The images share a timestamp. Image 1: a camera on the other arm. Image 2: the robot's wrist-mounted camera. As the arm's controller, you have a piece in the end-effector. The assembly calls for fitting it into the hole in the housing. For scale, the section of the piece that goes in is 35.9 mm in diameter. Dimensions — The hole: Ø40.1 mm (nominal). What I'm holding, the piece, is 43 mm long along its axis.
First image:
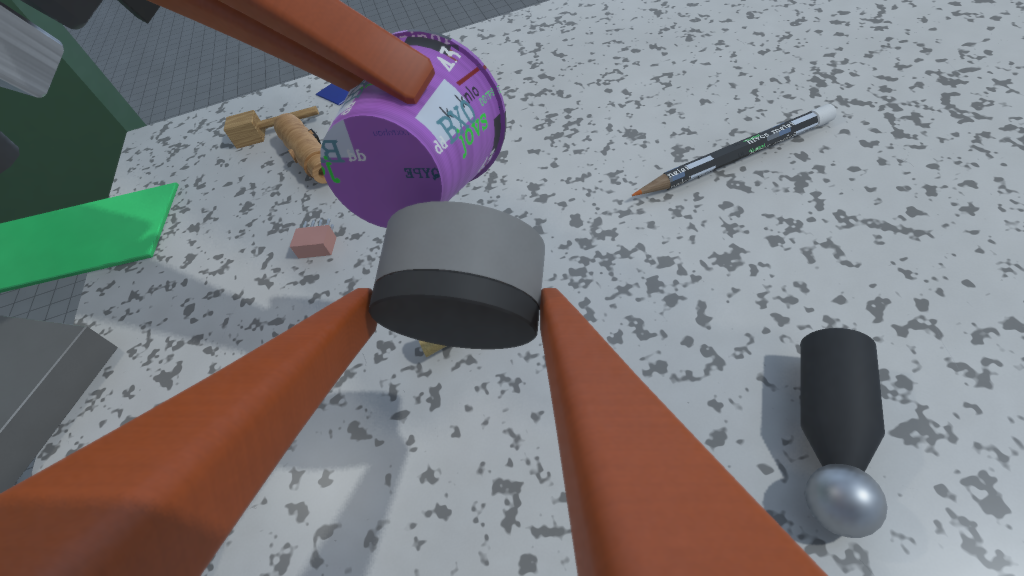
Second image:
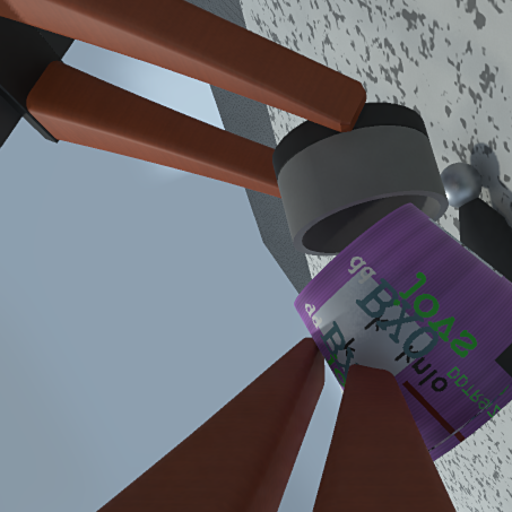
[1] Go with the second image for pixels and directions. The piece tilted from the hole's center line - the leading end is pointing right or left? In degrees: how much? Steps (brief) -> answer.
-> Leading end at (353, 255)
30 mm back along its center line: (438, 353)
If it were straight, that would be at (387, 380)
The difference has a component of 56.6 px right
At about 4.39 px/mm, that's 56.6 / 4.39 = 12.9 mm
Its back end leans asin(12.9 / 30) = 25° that way, so its leading end points left
=> left, 25°
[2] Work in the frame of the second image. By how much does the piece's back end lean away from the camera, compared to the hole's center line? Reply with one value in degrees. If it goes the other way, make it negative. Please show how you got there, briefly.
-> If it were straight, the piece would be seen about 74° from end-on
It's seen about 83° from end-on
Its back end leans 83 - 74 = 9° away from the camera, so its leading end points toward the camera
=> 9
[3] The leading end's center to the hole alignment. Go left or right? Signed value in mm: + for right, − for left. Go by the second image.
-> 6.4
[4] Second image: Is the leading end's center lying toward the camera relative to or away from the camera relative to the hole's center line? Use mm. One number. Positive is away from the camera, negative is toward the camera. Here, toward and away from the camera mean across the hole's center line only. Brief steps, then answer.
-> The second image: leading end at (353, 255), hole at (371, 226)
The first image: leading end at (380, 177), hole at (466, 242)
Let g be the gap along the axis, d the offset away from the second image's camera, and s the offset to the right in the second image
s ≈ -6.4 mm
In the second image it looks 5.3 mm out along the axis: 0.95 g + 0.31 d + 0.01 s = 5.3
In the first image it looks -26.7 mm across the axis (right is positive): 1.0 d + 0.1 s = -26.7
Solving: g = 14.2 mm, d = -26.1 mm
=> -26.1
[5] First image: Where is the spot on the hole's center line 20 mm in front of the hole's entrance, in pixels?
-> (475, 183)
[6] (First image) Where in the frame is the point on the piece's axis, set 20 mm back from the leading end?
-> (406, 144)
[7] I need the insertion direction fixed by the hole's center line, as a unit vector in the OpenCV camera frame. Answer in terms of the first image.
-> [-0.11, 0.93, -0.36]
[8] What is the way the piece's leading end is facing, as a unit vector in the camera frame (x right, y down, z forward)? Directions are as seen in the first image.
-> [-0.20, 0.66, -0.72]
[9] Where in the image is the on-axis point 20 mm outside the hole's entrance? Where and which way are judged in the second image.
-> (390, 293)
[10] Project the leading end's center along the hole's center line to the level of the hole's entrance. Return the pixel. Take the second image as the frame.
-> (338, 199)
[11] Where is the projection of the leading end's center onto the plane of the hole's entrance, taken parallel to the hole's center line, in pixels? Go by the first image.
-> (370, 221)
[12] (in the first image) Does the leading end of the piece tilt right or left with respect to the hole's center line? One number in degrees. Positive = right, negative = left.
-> -12
